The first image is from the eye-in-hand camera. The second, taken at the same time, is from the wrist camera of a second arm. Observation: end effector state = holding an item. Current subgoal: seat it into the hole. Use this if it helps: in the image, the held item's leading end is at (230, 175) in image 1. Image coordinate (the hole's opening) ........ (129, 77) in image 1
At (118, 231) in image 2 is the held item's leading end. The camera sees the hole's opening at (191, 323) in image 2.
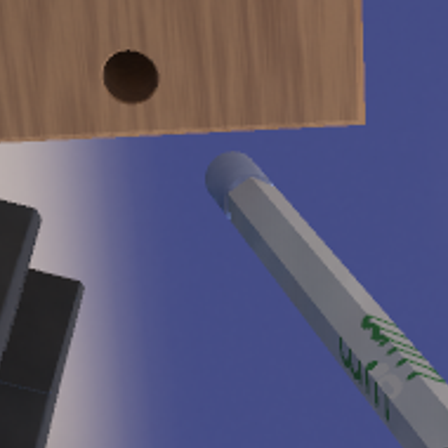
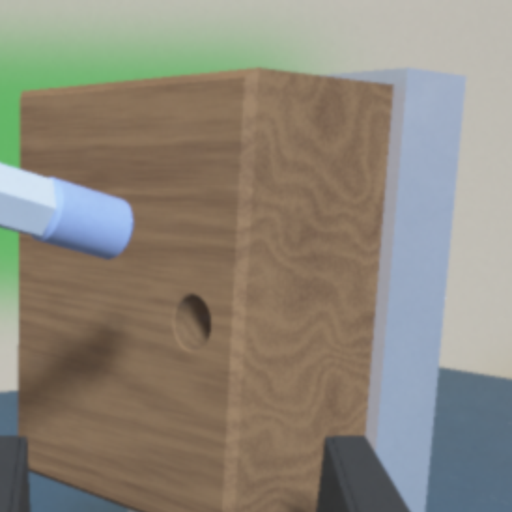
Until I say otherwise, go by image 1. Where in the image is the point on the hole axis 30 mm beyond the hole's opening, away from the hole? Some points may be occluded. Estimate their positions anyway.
(125, 138)
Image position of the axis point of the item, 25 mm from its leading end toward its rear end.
(271, 226)
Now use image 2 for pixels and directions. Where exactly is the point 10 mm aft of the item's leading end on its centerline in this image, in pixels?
(63, 214)
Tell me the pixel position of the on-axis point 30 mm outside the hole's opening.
(46, 333)
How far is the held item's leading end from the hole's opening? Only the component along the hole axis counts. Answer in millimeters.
24 mm
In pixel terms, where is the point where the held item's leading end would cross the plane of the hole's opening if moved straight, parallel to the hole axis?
(235, 231)
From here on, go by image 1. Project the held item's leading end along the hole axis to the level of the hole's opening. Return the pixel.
(225, 125)
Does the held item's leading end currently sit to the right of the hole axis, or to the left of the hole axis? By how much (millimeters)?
right, 16 mm
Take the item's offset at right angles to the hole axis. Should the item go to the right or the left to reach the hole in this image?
The left
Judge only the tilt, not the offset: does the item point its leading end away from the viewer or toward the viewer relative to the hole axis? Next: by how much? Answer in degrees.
away, 3 deg
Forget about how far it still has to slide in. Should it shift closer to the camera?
Yes
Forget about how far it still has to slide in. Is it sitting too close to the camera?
No
